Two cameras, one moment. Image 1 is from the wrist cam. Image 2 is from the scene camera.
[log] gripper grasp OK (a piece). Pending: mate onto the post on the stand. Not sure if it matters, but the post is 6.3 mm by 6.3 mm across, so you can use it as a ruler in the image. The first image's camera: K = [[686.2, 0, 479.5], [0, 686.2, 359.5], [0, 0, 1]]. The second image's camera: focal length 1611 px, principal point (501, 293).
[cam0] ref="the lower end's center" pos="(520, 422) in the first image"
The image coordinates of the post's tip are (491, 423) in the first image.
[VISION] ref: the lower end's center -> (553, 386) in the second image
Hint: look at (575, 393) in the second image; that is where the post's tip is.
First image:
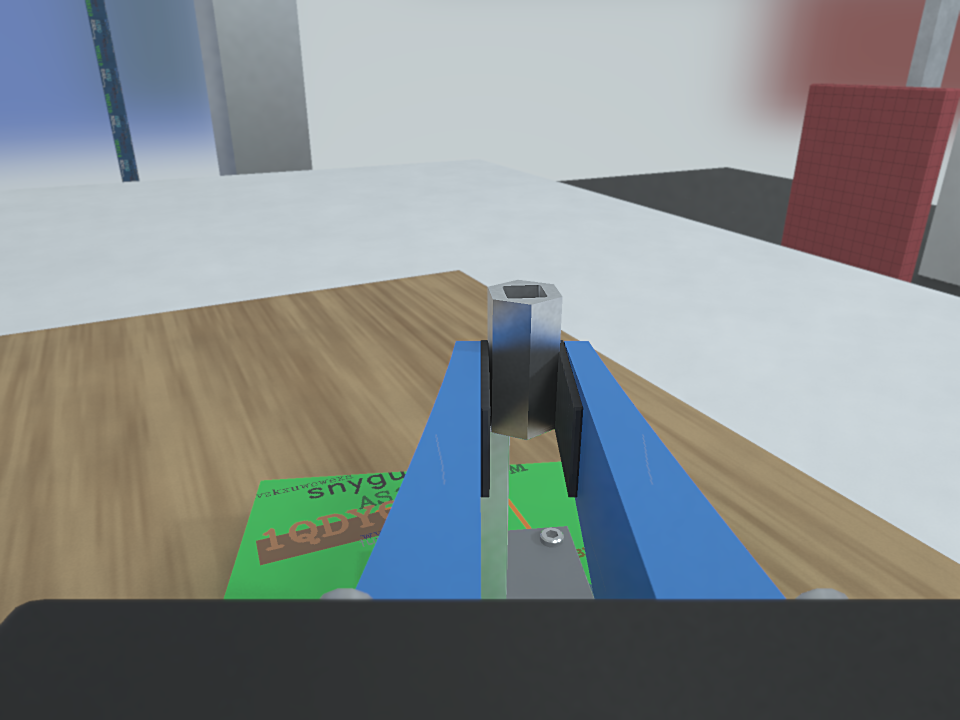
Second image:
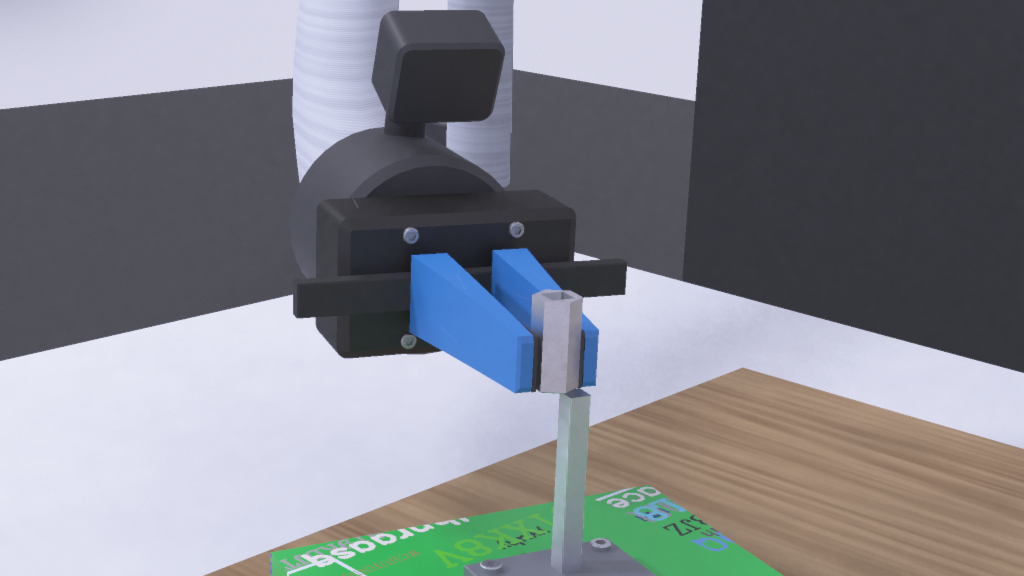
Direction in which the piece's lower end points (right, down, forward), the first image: [0.00, 0.91, 0.41]
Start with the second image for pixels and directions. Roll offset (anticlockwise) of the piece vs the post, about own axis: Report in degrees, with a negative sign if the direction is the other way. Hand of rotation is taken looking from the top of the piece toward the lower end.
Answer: 0
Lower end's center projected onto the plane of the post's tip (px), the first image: (520, 430)
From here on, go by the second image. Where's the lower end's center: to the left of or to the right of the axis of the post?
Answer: Left
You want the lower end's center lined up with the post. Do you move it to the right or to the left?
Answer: Right
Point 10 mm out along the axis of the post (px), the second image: (577, 357)
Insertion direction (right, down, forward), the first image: [0.00, 0.91, 0.40]
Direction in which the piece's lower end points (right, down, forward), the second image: [-0.04, 0.96, 0.28]
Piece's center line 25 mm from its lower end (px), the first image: (524, 292)
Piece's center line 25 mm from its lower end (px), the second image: (557, 296)
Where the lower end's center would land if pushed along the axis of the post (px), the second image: (552, 391)
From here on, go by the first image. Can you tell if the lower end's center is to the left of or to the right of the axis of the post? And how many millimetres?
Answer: Right, 5.5 mm
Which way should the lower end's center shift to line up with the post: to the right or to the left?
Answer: Left
